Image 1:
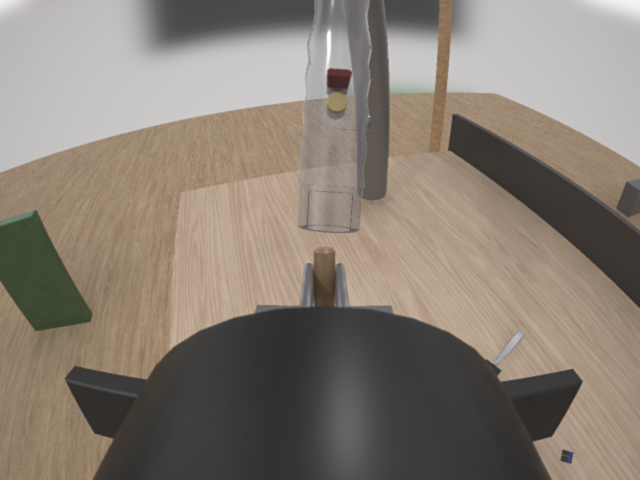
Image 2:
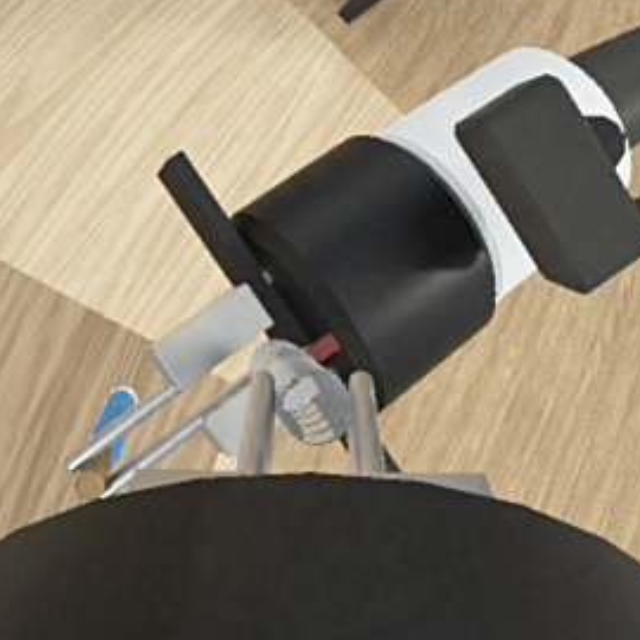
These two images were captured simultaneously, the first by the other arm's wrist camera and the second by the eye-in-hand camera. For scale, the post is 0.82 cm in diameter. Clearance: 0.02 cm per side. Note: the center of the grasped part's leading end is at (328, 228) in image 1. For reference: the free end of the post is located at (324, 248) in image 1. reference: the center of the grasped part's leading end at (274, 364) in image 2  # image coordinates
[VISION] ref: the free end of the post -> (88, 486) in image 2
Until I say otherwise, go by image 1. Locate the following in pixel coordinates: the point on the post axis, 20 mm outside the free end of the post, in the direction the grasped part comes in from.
(324, 194)

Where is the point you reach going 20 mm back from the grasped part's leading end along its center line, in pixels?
(334, 127)

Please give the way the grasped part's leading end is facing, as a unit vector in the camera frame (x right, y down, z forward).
[-0.06, 0.99, 0.16]

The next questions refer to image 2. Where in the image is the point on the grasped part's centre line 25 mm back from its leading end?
(284, 374)

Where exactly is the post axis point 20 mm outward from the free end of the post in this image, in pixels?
(80, 509)

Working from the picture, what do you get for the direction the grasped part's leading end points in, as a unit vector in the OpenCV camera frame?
[-0.15, -0.08, 0.99]

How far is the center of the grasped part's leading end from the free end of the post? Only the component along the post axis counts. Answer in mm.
14.5 mm

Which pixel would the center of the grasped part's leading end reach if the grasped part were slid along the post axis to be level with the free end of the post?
(268, 356)

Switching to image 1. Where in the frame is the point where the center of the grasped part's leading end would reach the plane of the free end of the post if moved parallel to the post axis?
(328, 299)

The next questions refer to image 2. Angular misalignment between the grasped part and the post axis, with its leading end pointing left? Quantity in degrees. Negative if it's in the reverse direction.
-1

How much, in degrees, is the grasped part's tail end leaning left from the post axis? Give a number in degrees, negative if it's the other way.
1

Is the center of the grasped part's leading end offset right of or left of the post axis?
Right

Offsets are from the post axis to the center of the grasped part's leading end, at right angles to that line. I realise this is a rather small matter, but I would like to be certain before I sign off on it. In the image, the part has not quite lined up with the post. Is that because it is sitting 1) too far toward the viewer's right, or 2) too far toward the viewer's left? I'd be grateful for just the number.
1

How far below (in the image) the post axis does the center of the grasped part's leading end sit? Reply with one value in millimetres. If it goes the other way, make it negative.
-34.3

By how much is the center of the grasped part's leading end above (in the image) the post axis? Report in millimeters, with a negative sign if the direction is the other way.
34.3

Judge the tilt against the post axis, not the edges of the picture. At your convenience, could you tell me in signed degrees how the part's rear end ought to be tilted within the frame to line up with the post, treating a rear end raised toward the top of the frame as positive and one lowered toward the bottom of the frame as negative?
-3°

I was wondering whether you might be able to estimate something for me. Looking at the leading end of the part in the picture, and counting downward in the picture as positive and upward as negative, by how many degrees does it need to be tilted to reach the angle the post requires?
-3°
